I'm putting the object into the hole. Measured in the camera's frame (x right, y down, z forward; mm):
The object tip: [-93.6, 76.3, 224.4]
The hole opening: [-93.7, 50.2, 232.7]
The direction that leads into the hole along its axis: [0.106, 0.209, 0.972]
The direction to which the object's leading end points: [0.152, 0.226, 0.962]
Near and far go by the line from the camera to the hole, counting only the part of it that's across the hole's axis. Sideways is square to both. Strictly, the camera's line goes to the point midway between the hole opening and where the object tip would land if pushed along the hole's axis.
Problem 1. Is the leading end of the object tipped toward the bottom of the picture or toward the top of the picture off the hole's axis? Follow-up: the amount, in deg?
1° down
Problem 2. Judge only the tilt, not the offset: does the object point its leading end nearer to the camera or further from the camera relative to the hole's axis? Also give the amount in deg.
3° nearer
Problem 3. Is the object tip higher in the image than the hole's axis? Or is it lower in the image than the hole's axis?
lower
